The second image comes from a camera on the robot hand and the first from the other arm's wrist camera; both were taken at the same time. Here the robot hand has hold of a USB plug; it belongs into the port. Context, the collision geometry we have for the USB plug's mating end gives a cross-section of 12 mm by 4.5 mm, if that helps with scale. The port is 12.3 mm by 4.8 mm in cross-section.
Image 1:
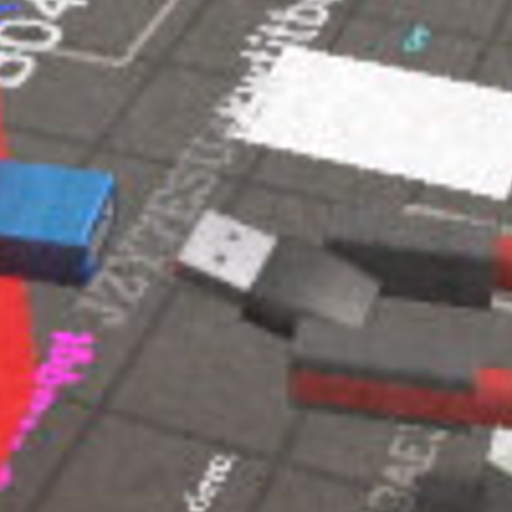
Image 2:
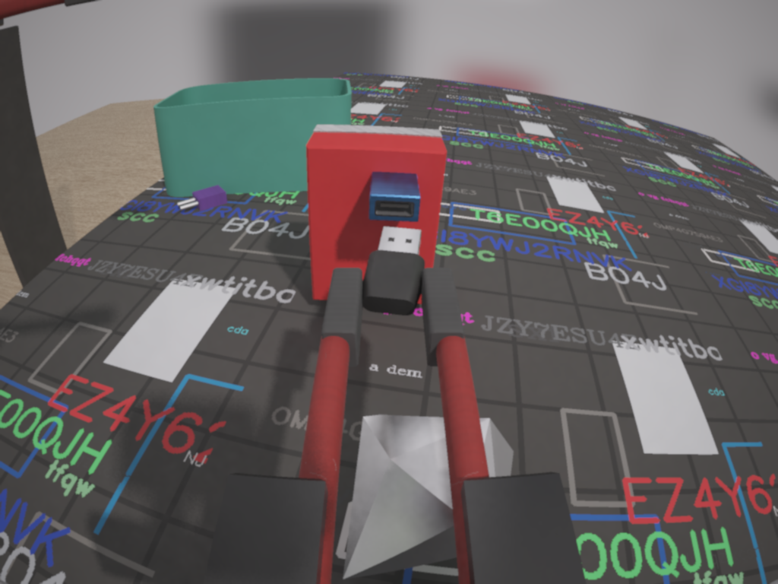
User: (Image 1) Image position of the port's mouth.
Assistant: (101, 231)
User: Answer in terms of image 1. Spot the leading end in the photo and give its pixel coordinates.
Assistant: (190, 242)
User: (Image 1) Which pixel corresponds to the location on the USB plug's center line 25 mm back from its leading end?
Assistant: (338, 308)
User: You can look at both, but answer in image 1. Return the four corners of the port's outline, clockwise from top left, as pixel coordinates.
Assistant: (111, 194), (113, 218), (90, 268), (88, 245)
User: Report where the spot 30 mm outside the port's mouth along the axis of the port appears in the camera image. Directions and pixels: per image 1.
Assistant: (292, 256)
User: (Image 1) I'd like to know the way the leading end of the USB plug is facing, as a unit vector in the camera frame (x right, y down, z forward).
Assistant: [-0.89, -0.40, 0.20]
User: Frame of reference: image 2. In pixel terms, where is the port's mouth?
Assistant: (394, 208)
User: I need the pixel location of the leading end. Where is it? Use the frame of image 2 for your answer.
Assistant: (402, 233)
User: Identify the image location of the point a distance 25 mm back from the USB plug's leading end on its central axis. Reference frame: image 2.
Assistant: (390, 293)
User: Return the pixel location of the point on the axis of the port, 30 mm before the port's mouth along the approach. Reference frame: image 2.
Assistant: (395, 254)
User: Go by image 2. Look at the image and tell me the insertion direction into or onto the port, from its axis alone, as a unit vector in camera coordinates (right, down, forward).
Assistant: [0.00, -0.59, 0.81]
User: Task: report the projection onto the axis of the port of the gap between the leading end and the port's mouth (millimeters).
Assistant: 13.4 mm
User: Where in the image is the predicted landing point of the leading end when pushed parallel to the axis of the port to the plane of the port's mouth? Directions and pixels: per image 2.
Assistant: (401, 214)
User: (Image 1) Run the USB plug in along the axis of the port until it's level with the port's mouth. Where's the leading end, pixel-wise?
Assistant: (106, 231)
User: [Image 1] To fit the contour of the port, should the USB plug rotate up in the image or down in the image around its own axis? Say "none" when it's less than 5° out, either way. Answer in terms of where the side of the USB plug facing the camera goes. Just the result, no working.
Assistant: none
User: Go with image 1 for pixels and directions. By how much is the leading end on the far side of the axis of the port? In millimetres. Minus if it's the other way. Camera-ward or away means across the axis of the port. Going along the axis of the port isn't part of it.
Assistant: 3.2
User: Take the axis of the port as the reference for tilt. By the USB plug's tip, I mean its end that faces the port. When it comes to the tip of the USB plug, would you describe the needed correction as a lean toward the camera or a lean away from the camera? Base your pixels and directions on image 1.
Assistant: Away
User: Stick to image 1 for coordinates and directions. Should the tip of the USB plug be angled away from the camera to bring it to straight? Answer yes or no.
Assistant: yes
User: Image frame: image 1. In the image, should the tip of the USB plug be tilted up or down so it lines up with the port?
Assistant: down
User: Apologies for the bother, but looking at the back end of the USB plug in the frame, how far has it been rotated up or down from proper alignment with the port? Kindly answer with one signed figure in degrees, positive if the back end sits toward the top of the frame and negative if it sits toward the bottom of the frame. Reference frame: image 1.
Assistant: -16°
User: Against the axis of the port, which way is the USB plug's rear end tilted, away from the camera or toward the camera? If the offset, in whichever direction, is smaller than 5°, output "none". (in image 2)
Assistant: away
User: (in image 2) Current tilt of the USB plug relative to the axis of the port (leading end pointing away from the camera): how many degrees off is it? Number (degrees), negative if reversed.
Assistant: -14
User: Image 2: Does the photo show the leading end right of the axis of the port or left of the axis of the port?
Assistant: right
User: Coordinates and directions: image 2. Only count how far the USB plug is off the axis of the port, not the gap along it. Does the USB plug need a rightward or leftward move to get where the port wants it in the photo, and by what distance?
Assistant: Leftward, 2.3 mm
